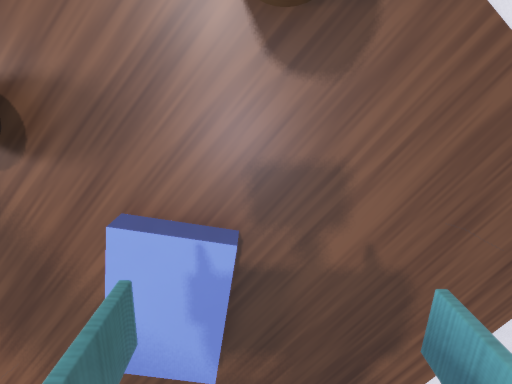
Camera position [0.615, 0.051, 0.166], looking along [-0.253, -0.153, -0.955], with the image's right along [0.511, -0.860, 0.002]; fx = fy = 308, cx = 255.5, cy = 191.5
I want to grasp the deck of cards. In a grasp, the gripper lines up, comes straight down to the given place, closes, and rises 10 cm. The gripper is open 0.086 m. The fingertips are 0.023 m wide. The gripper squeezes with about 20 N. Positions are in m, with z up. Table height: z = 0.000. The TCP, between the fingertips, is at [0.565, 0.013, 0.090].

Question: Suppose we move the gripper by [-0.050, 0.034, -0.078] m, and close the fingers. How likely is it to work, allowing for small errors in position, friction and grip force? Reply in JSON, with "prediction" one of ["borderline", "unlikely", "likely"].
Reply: {"prediction": "likely"}
